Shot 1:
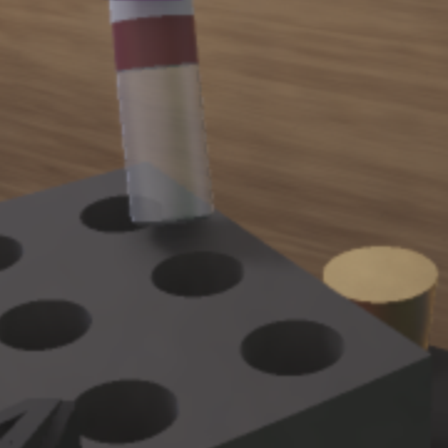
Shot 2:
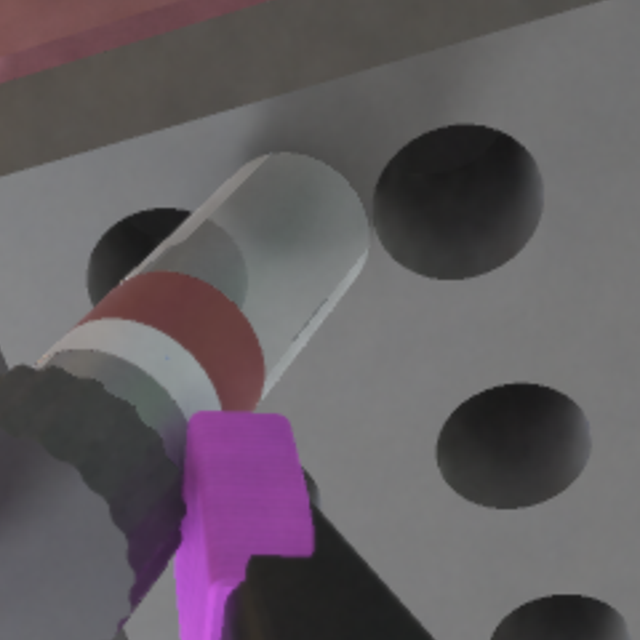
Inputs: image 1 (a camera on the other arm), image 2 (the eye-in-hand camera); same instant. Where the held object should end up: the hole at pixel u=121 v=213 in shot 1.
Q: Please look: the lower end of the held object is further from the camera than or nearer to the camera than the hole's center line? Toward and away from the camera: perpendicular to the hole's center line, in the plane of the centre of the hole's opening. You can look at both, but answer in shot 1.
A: nearer

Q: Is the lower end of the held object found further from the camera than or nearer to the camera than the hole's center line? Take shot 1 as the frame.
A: nearer

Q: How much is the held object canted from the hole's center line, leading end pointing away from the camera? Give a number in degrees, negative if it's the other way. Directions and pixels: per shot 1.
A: -21

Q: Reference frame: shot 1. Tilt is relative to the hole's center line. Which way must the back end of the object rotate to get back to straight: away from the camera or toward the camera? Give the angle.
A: Toward the camera, 21°

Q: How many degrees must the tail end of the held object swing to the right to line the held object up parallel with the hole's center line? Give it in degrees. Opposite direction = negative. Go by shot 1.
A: 1
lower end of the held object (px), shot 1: [173, 220]
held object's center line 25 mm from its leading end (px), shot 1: [162, 118]
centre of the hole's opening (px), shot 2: [166, 282]
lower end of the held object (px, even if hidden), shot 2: [295, 226]
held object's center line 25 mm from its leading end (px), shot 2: [221, 309]
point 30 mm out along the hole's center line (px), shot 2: [153, 401]
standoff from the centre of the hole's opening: 4 mm
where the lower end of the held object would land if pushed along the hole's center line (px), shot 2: [294, 211]
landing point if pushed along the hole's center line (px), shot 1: [174, 235]

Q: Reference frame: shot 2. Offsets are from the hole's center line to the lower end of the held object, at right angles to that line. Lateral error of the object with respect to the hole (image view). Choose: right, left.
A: Right

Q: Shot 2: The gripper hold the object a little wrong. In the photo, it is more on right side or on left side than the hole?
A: Right side
